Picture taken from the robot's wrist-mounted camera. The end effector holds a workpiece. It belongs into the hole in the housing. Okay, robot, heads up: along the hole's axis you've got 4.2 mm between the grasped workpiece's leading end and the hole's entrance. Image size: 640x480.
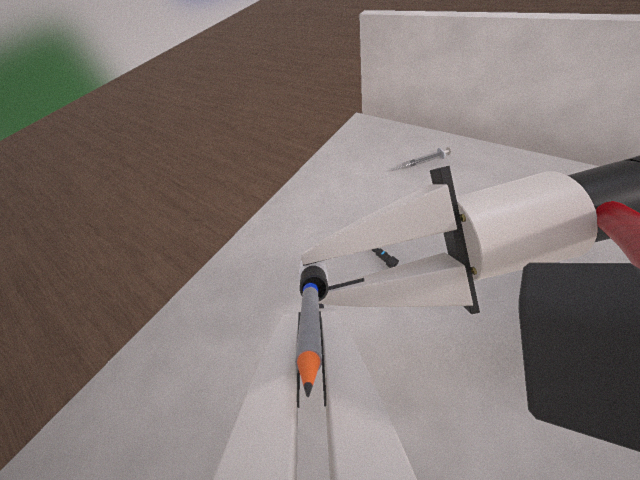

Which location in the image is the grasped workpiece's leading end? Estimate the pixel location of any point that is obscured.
[310, 289]

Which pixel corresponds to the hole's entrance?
[314, 288]

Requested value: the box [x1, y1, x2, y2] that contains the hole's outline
[301, 276, 326, 300]

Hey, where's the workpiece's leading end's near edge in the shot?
[310, 284]

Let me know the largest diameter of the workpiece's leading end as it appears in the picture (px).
11 px

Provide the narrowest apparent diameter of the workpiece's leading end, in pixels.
11 px

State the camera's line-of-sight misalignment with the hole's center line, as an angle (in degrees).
20.1°

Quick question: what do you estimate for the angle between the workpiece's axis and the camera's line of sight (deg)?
18.9°

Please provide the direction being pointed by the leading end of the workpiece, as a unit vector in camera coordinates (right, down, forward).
[-0.03, -0.14, 0.99]

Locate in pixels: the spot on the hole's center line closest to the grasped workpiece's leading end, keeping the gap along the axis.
[314, 291]

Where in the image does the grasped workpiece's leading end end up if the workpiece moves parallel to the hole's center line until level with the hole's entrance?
[310, 287]

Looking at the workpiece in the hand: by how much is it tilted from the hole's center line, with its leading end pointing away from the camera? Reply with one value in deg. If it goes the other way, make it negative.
1.5

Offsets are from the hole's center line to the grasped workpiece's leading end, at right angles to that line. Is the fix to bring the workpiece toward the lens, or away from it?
Away from the lens, 1.1 mm.

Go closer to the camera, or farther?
Farther.

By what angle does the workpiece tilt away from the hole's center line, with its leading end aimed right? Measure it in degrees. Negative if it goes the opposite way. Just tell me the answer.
1.1

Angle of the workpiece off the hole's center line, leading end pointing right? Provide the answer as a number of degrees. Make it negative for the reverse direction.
1.1

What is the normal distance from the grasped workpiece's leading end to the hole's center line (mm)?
2.5 mm
